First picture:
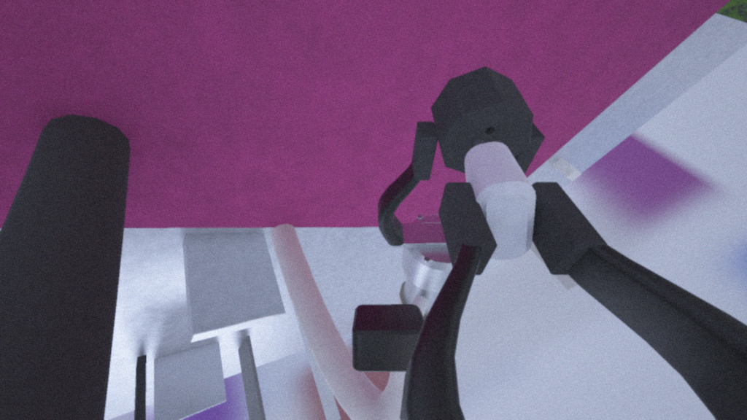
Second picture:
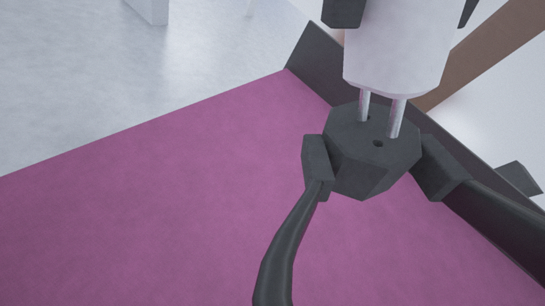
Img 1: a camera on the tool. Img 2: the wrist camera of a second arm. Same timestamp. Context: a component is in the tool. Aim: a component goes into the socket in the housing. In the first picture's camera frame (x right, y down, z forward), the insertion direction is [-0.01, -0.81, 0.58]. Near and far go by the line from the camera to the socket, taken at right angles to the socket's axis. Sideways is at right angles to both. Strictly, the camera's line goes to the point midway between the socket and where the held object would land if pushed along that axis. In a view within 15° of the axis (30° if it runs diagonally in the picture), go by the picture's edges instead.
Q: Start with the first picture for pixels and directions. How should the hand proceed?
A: Swing the component's tail end 19° away from the camera, pivoting on its tip. Roll it 17° clockwise, as seen from its tail end. Shift the component 3.9 mm right and 3.1 mm toward the camera. Then push it straight in.
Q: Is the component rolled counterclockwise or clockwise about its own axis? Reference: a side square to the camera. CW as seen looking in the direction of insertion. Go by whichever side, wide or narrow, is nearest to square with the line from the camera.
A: Clockwise
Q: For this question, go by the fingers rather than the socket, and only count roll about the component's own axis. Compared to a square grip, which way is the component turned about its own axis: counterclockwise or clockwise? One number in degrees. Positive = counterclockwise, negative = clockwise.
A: +16
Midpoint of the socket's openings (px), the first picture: [483, 146]
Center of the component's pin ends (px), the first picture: [479, 159]
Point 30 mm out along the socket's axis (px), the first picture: [499, 189]
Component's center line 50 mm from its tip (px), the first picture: [501, 216]
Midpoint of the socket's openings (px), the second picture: [371, 128]
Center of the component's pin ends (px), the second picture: [375, 127]
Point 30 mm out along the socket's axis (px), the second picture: [403, 71]
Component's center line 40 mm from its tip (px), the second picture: [391, 26]
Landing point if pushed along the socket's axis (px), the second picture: [371, 135]
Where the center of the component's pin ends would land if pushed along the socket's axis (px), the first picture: [477, 152]
